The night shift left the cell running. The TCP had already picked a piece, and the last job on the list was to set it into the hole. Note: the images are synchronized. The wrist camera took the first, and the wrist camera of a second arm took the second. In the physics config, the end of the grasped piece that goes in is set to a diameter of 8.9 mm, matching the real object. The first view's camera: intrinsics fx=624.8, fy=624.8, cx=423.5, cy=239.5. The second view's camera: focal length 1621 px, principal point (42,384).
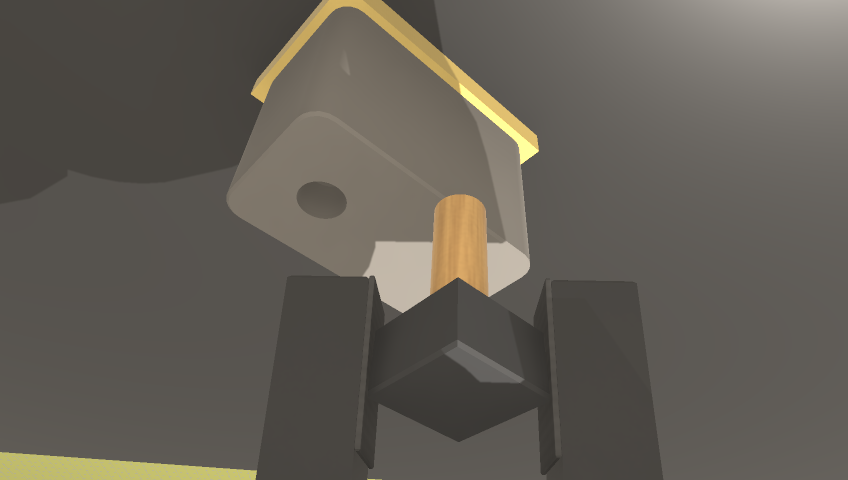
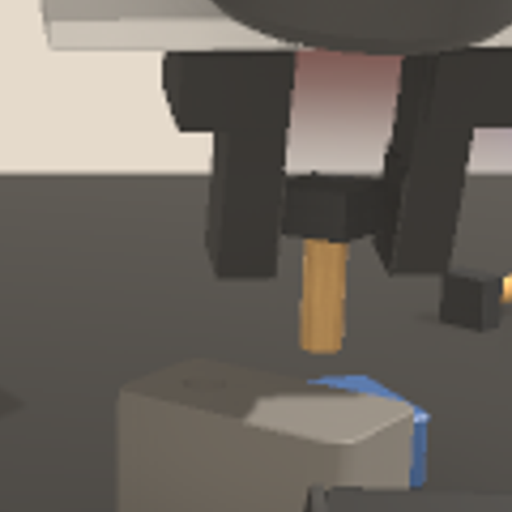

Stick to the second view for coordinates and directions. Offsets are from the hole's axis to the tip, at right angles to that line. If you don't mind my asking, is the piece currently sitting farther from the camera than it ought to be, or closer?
farther
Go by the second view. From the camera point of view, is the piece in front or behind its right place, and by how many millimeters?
Behind, 8.9 mm
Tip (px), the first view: (460,213)
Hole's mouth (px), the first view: (321,200)
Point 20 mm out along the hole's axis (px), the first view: (301,282)
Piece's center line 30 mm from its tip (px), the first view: (458,361)
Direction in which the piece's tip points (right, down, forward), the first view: [0.05, -0.72, 0.70]
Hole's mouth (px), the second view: (204,384)
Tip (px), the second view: (320,346)
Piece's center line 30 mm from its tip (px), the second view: (327,209)
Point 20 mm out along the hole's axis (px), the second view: (206,292)
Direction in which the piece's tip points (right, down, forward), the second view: [0.00, 0.95, 0.30]
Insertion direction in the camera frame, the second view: [0.00, 0.95, 0.30]
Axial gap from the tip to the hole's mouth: 6.7 mm
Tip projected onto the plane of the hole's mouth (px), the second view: (319,376)
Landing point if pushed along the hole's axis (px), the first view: (460,188)
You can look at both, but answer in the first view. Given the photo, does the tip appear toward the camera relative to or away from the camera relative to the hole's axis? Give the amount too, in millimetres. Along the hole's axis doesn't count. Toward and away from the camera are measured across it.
Toward, 7.6 mm
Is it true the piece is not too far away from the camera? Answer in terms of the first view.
Yes
